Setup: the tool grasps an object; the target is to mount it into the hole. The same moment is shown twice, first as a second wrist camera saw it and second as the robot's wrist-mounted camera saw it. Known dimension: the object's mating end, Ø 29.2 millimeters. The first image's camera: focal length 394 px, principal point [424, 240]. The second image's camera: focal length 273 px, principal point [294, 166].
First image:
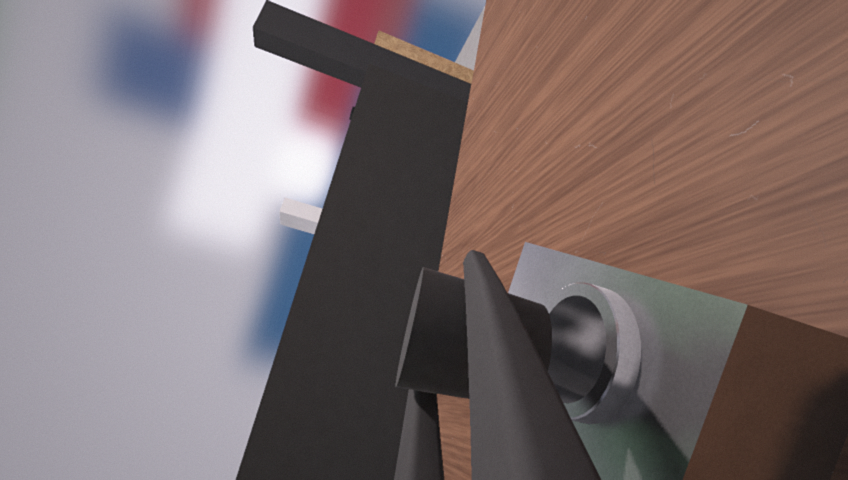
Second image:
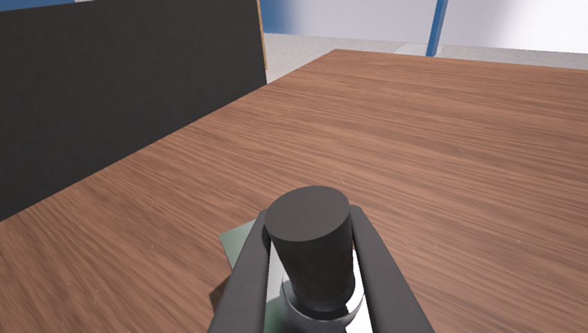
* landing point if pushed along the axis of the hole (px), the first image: [572, 363]
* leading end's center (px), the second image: [321, 272]
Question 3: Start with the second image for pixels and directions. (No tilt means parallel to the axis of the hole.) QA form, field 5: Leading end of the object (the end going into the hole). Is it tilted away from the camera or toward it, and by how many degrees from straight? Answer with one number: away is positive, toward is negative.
-7.1°
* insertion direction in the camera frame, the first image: [0.93, 0.28, 0.23]
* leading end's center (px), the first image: [531, 353]
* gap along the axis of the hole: 0.013 m
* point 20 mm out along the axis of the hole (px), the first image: [504, 330]
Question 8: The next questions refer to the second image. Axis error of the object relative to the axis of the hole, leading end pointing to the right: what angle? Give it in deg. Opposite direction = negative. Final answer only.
9.6
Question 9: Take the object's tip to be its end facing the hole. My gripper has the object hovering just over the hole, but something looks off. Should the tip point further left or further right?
Further left.
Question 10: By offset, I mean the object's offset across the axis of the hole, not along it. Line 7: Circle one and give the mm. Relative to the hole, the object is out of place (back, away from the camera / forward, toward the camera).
Forward, toward the camera, 5 mm
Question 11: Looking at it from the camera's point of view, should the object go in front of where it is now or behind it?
behind
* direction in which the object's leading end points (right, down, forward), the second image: [0.22, 0.86, 0.46]
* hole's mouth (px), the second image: [322, 278]
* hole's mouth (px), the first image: [567, 346]
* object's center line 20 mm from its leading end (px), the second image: [312, 236]
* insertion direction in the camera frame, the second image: [0.06, 0.81, 0.59]
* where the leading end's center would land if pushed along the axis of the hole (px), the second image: [321, 289]
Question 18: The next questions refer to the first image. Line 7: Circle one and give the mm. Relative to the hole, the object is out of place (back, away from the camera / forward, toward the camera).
Forward, toward the camera, 3 mm
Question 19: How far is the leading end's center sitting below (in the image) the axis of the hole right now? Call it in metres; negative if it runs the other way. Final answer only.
0.004
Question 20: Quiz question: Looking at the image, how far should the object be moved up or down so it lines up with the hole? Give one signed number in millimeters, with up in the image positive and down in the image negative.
+4 mm
